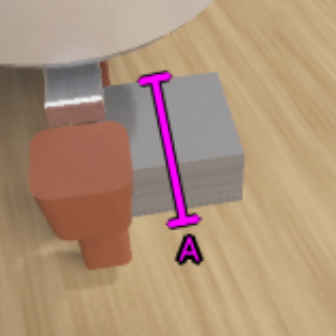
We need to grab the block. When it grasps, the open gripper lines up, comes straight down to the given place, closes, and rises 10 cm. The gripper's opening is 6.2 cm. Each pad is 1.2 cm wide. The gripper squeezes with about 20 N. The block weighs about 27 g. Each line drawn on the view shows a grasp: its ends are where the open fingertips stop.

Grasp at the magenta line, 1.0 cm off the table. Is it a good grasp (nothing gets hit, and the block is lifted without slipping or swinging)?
Yes.
